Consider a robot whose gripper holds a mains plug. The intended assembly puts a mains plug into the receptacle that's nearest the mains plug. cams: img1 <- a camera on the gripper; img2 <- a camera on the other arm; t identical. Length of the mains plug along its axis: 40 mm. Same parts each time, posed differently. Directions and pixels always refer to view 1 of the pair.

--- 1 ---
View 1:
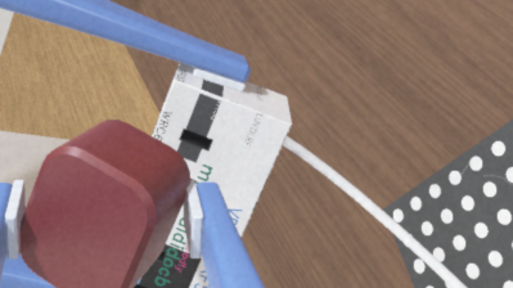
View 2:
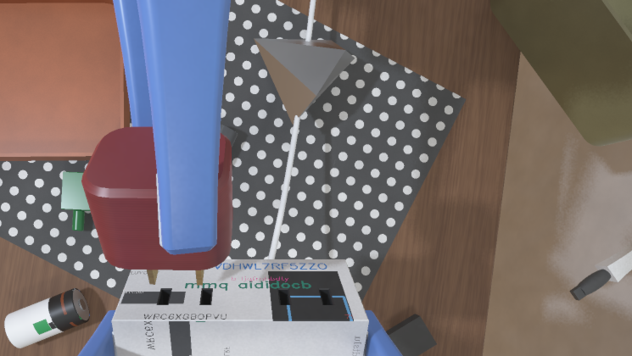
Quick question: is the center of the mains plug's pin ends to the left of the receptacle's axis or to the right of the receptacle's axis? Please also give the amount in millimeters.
left, 8.1 mm
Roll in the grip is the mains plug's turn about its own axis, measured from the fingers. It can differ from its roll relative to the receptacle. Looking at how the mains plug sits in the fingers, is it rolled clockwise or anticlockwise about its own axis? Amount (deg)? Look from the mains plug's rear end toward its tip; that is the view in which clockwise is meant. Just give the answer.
clockwise, 21.4 degrees
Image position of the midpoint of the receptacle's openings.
(187, 160)
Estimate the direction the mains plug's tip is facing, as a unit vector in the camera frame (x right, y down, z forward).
[0.40, -0.13, 0.91]
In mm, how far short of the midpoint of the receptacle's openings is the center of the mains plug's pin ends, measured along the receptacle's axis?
12.9 mm

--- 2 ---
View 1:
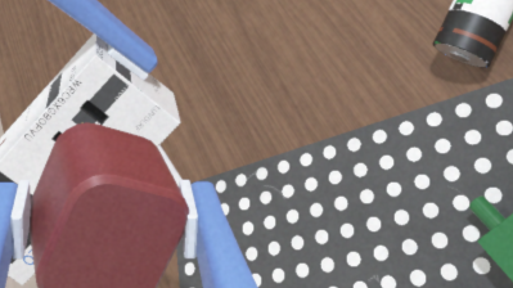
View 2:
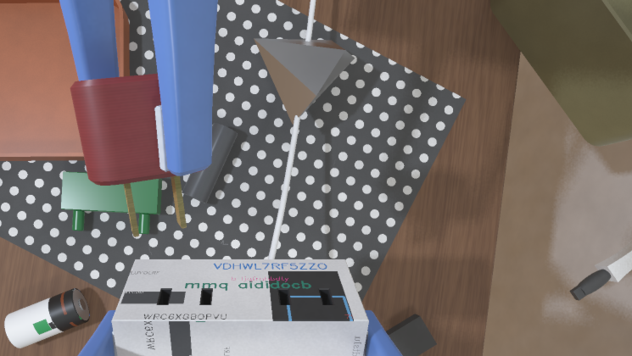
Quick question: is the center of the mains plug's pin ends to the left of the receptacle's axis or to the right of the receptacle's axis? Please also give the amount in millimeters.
right, 1.1 mm
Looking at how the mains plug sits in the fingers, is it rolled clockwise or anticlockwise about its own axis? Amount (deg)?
clockwise, 22.3 degrees
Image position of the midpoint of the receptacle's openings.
(80, 127)
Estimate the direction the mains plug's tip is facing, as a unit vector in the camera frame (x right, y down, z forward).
[-0.21, -0.34, 0.92]
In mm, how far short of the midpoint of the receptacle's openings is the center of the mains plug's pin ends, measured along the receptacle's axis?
24.6 mm
